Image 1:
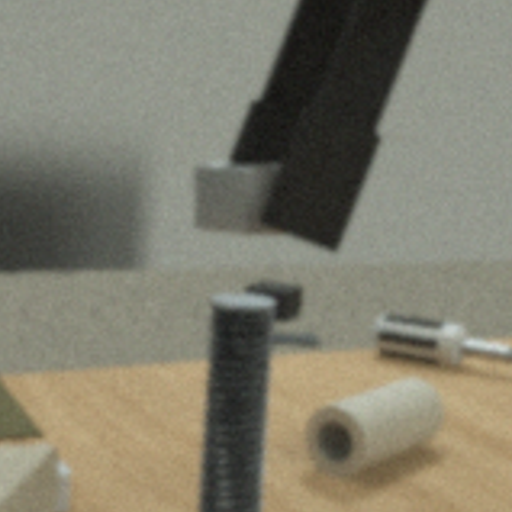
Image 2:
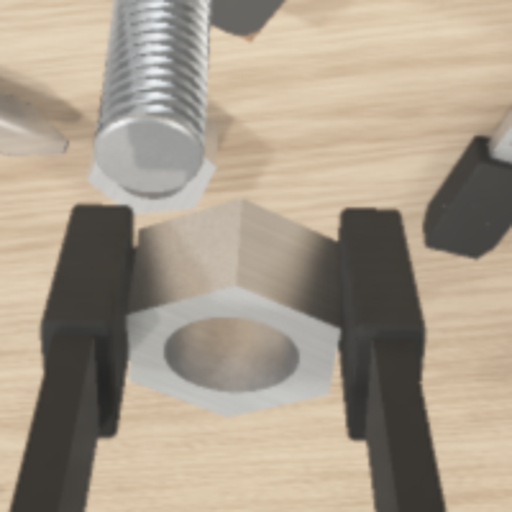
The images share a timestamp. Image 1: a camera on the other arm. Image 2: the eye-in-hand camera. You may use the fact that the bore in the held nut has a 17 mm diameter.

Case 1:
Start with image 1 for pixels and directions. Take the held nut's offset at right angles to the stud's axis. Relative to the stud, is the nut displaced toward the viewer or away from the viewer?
Toward the viewer
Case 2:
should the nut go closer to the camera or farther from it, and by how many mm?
farther from the camera, 12.6 mm
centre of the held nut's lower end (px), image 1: (260, 228)
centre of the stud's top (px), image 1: (243, 300)
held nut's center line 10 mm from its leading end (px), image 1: (261, 182)
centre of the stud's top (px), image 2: (148, 157)
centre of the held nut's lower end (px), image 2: (237, 268)
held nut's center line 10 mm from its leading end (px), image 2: (233, 332)
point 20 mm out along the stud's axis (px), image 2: (138, 268)
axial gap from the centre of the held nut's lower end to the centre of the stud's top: 18.6 mm
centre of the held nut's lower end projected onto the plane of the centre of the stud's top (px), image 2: (239, 166)
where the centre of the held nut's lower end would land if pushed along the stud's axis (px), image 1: (254, 311)
